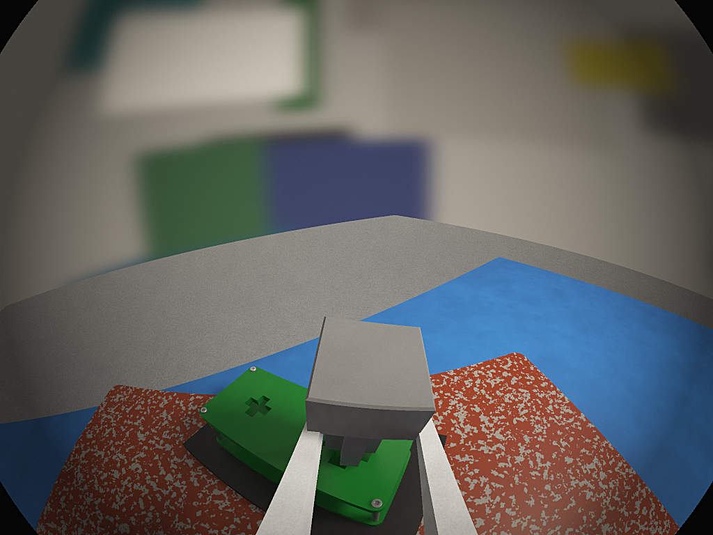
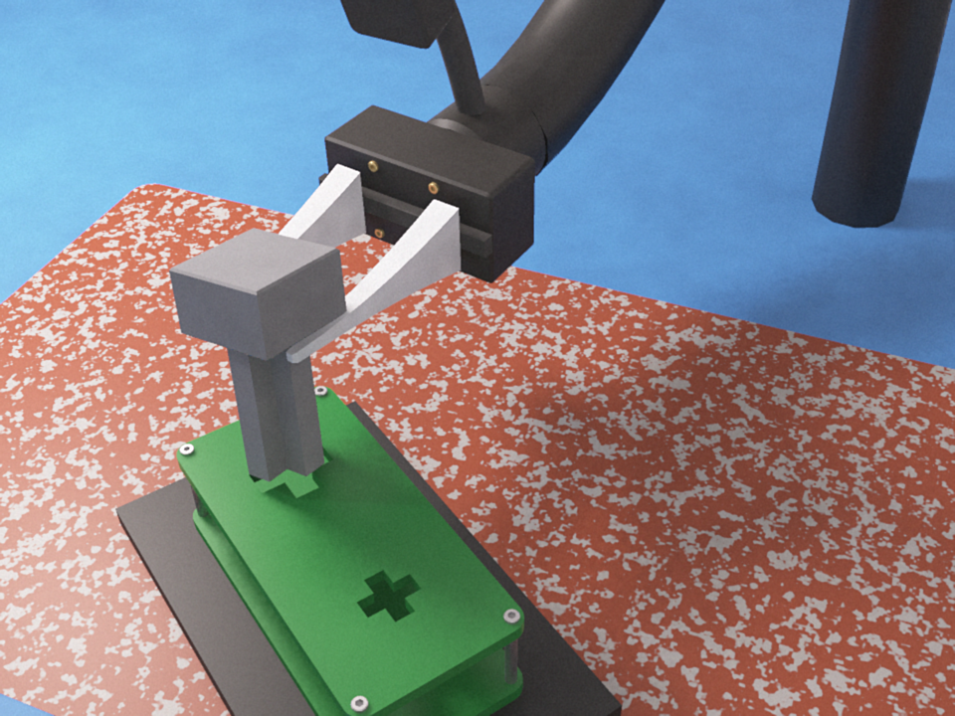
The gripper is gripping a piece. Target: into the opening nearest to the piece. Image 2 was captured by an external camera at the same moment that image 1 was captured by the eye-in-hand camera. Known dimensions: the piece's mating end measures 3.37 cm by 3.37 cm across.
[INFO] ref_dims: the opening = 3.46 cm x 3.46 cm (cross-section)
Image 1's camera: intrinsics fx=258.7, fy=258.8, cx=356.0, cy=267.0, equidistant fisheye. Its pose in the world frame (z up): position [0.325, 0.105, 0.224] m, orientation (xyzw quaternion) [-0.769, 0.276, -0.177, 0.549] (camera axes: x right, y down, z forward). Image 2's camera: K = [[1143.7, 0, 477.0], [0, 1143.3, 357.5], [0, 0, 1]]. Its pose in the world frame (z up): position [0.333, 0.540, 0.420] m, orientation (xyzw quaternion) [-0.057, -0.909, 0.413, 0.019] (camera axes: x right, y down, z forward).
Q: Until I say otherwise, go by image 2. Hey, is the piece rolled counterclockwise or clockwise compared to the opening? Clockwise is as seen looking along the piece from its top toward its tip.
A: counterclockwise

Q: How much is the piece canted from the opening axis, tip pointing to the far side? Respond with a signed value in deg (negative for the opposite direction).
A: -13

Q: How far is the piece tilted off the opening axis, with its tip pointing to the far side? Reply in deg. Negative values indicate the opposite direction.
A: -13

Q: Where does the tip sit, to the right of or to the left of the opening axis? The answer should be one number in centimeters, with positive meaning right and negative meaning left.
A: -0.2

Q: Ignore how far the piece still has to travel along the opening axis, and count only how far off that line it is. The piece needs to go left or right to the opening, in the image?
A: Right

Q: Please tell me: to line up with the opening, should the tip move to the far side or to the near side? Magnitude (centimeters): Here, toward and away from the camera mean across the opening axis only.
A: near side, 0.1 cm

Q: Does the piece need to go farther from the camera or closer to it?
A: Closer to the camera, by 1 mm.
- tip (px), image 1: (350, 444)
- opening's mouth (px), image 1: (347, 447)
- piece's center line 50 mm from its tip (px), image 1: (359, 411)
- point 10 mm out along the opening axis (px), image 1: (347, 439)
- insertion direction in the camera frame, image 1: [0.03, 0.94, 0.33]
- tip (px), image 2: (286, 460)
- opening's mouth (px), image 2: (291, 467)
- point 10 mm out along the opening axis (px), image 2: (288, 451)
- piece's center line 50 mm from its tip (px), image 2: (270, 359)
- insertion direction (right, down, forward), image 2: [0.01, 0.75, 0.66]
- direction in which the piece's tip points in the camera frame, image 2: [0.05, 0.88, 0.48]
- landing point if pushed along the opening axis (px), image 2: (287, 466)
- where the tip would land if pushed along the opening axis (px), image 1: (350, 446)

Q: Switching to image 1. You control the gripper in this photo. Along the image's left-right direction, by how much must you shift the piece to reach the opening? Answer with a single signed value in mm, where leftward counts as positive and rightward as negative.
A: +2 mm
